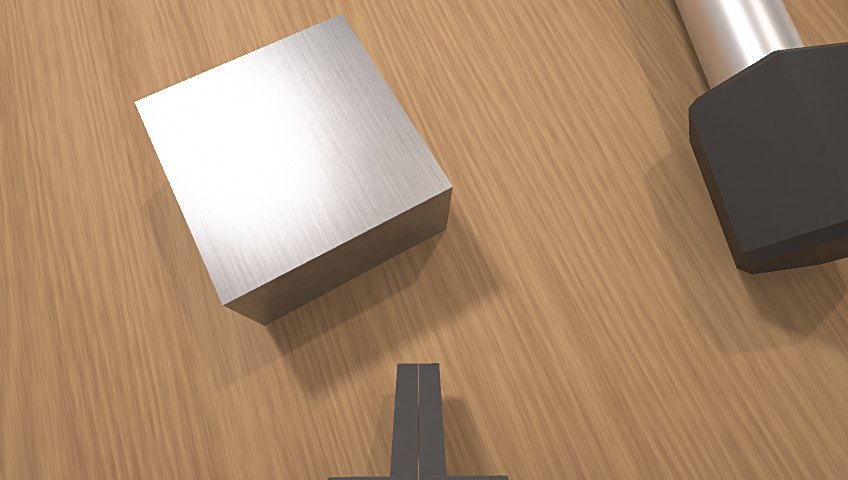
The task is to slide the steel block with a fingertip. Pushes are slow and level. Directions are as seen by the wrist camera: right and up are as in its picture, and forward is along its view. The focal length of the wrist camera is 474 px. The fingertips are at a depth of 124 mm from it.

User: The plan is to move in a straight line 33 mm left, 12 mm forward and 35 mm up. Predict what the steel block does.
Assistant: It slides, and turns clockwise by about 15° (seen from above).

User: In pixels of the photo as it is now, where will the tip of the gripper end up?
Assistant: (302, 248)

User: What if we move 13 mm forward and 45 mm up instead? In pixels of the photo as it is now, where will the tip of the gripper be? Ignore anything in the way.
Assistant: (418, 214)
